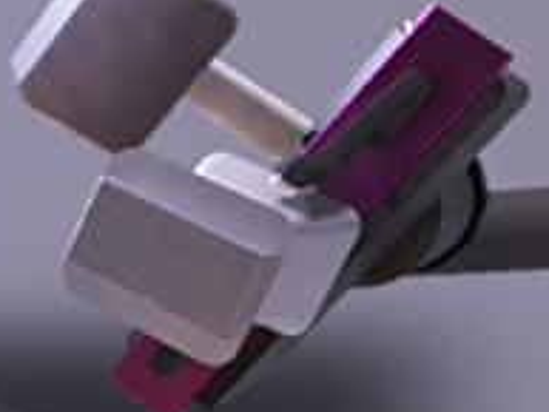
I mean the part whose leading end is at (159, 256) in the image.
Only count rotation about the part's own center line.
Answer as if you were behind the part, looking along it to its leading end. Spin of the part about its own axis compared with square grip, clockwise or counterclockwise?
Clockwise
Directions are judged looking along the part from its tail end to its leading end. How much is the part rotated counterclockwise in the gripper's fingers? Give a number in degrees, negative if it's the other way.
-15
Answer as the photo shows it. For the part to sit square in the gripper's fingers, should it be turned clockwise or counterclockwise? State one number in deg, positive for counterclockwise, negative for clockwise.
-15
